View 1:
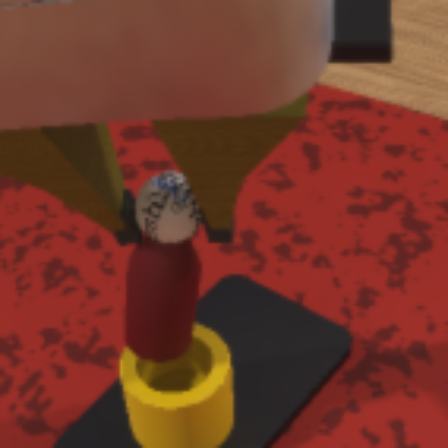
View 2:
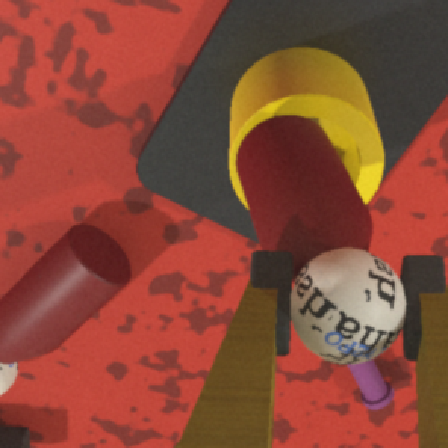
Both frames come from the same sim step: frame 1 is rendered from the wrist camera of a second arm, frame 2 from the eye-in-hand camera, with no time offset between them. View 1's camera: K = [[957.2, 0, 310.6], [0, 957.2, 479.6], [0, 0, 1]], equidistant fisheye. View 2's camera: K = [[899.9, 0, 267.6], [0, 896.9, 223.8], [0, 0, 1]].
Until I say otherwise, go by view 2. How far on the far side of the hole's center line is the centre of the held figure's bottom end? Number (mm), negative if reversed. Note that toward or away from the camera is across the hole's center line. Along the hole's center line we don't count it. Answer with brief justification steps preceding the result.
View 2: leading end at (283, 158), hole at (307, 166)
View 1: leading end at (158, 336), hole at (174, 362)
Let g be the gap along the axis, d the offset away from view 2's camera, and s the offset to the right in view 2
s ≈ -4.5 mm
In view 2 it looks -2.1 mm out along the axis: 0.47 g + 0.88 d + 0.02 s = -2.1
In view 1 it looks 7.9 mm out along the axis: 0.64 g - 0.76 d - 0.1 s = 7.9
Solving: g = 5.5 mm, d = -5.2 mm
=> -5.2

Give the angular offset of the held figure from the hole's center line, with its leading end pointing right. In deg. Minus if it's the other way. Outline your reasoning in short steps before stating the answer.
Leading end at (283, 158)
50 mm back along its center line: (347, 306)
If it were straight, that would be at (297, 311)
The difference has a component of 51.0 px right
At about 6.64 px/mm, that's 51.0 / 6.64 = 7.7 mm
Its tail end leans asin(7.7 / 50) = 9° that way, so its leading end points left
=> -9

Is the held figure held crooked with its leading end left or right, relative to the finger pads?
Left

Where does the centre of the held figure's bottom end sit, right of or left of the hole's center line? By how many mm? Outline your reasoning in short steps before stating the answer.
Leading end at (283, 158), hole at (307, 166)
Gap along the axis ≈ 5.4 mm
Pushed straight in, it lands at (282, 146)
Its miss has a component of 21.8 px left
Scale that way ≈ 4.9 px/mm
Offset = 21.8 / 4.9 = 4.4 mm
=> Left, 4.4 mm

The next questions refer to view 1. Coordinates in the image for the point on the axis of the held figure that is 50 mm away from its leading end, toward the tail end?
(170, 206)

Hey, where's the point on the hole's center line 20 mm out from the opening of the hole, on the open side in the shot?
(168, 315)

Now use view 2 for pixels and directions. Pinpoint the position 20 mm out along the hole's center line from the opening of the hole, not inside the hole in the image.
(313, 216)

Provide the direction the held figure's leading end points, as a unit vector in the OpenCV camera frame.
[-0.18, -0.51, 0.84]

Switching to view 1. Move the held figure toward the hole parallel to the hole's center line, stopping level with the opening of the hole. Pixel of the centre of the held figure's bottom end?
(160, 349)

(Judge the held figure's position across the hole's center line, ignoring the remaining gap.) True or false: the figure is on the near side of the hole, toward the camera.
False

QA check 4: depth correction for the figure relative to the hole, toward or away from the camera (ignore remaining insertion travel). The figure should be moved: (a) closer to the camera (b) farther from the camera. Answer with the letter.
a

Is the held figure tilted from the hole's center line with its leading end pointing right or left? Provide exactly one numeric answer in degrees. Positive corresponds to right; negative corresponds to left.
-9

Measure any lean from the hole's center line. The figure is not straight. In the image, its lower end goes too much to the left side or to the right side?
left
